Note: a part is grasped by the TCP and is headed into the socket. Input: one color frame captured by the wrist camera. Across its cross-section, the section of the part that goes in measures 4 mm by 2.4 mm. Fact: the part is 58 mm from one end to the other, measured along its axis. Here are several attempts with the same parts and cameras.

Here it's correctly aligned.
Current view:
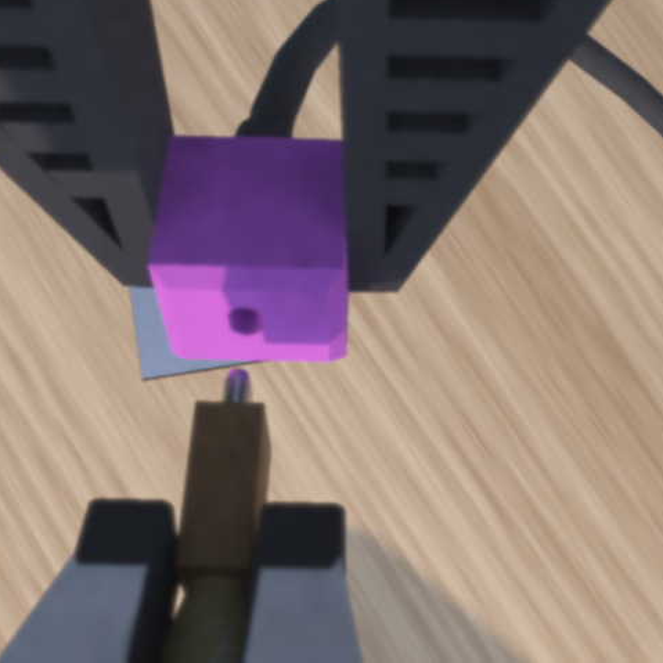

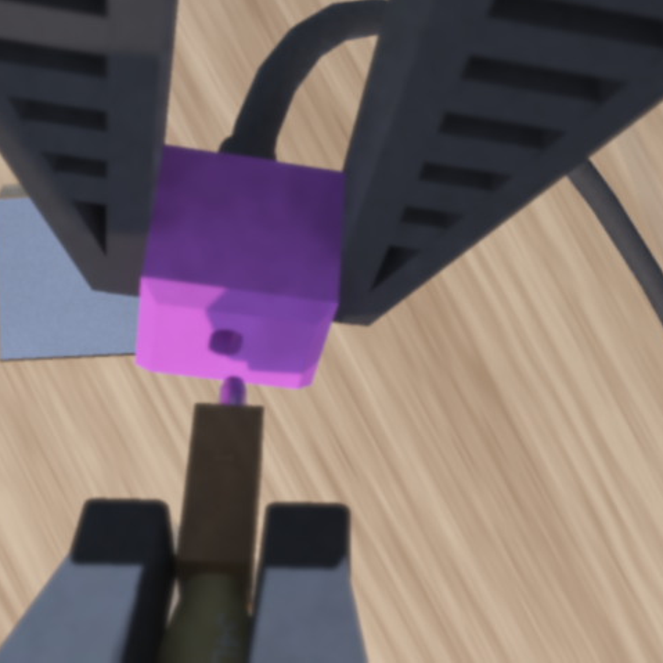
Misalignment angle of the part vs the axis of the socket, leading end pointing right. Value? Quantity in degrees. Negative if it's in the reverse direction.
0
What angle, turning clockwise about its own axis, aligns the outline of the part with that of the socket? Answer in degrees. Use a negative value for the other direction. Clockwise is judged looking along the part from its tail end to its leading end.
7
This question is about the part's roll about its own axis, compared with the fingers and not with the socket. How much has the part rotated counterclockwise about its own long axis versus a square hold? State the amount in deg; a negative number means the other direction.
-5
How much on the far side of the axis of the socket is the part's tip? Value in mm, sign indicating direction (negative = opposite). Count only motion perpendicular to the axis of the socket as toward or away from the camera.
0.8
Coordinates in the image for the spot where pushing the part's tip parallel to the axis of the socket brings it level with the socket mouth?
(238, 349)

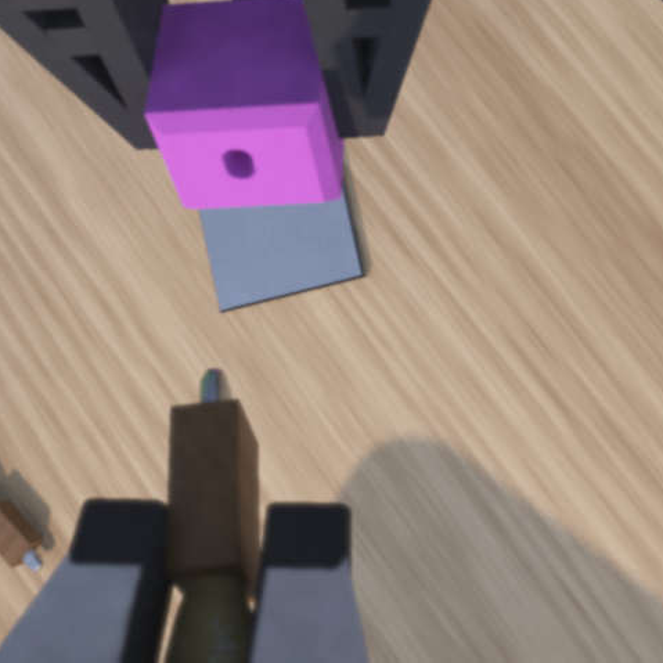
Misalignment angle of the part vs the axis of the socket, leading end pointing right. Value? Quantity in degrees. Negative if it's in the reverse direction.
-5
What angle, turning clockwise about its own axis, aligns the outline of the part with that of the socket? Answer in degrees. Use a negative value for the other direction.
0
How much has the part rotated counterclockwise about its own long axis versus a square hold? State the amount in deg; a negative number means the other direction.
7
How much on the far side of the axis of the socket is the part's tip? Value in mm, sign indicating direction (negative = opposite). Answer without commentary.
-0.2
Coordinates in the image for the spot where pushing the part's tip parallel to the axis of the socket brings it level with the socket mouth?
(239, 163)

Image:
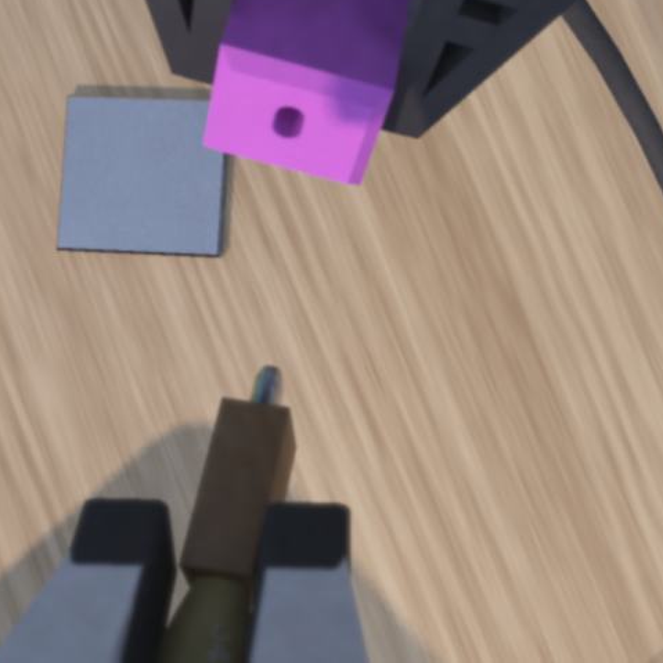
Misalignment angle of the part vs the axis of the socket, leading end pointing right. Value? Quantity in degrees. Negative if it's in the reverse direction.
1
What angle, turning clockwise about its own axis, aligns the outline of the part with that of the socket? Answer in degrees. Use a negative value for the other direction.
13
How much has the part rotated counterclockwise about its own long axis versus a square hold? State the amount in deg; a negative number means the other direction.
1
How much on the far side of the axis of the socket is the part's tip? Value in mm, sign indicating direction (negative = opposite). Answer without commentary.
2.2
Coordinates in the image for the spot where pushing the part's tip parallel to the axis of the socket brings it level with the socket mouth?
(320, 146)

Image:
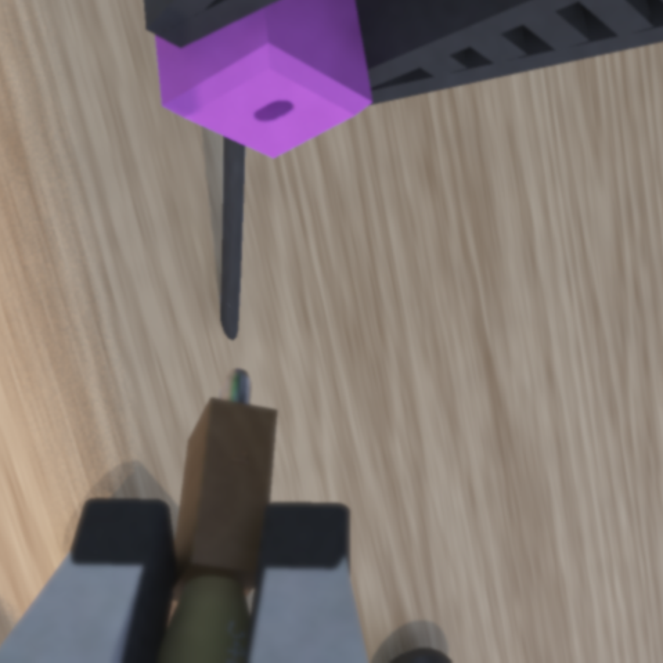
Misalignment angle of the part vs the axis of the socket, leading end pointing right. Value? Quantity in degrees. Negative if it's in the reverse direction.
10
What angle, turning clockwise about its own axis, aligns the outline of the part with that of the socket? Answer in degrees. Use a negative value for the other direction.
32
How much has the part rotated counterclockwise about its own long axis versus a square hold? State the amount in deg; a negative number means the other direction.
-20
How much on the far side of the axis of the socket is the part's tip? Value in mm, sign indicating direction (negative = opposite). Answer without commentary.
-7.9
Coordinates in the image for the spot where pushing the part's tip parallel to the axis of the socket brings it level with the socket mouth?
(202, 75)

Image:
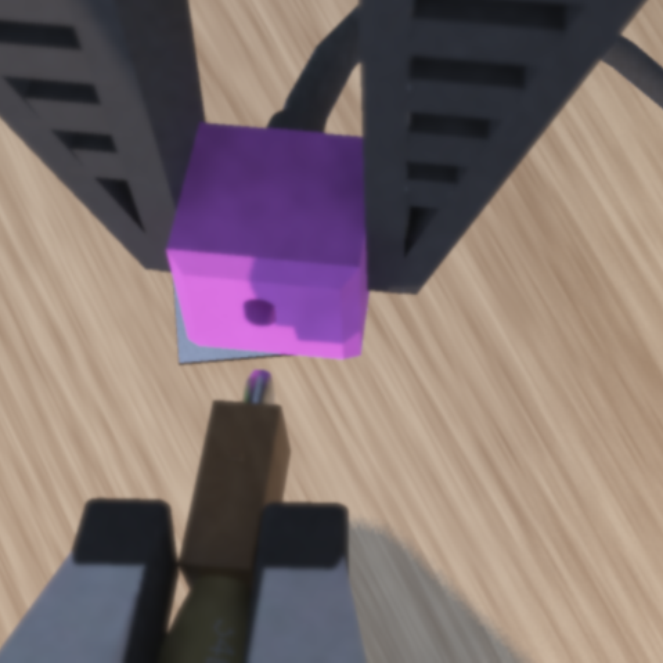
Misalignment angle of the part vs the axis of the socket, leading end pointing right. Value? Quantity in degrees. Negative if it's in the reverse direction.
0
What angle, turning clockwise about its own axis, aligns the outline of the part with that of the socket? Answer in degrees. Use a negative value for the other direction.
2
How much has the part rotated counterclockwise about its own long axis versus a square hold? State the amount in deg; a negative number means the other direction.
2
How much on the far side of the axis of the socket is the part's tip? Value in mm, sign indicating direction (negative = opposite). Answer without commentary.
0.2
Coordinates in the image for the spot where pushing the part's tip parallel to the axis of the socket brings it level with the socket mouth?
(274, 317)

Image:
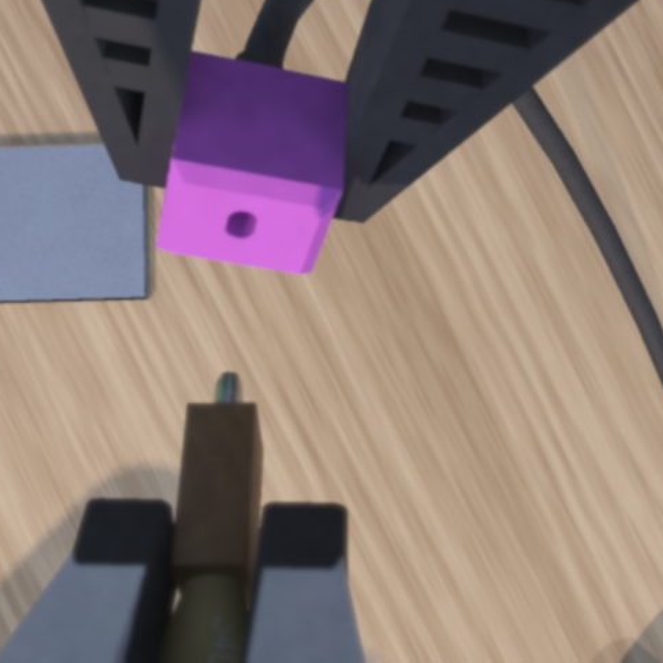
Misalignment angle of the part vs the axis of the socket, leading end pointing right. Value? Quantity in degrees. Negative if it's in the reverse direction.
-1
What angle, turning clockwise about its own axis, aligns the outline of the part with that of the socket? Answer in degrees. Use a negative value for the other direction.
15
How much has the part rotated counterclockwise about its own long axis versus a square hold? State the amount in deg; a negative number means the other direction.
0
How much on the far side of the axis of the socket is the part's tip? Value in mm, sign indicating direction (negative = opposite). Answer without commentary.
-4.8
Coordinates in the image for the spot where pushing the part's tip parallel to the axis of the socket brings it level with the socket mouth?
(249, 195)

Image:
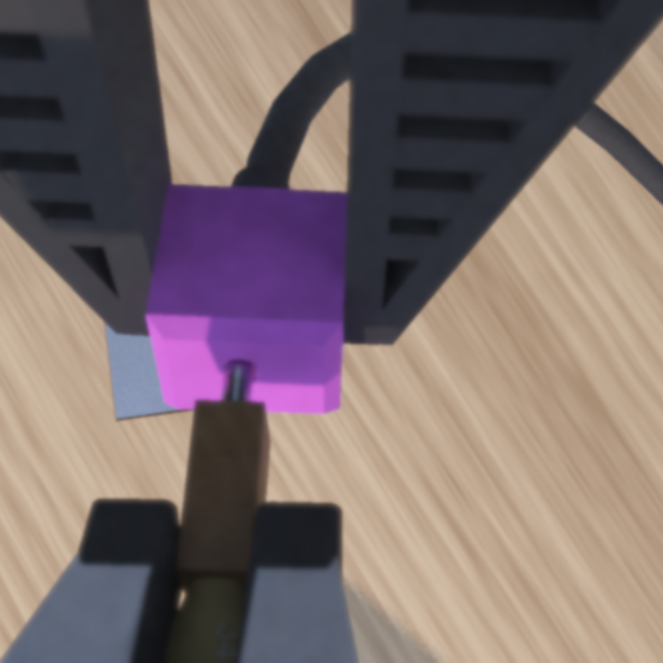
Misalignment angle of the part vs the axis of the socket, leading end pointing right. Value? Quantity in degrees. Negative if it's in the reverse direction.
-1
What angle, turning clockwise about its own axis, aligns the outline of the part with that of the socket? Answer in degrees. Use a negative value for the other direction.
1
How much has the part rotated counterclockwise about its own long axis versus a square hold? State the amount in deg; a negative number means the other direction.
-1
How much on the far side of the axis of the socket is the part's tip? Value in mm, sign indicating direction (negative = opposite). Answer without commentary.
-2.9
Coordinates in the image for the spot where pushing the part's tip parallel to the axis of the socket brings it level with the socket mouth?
(240, 356)
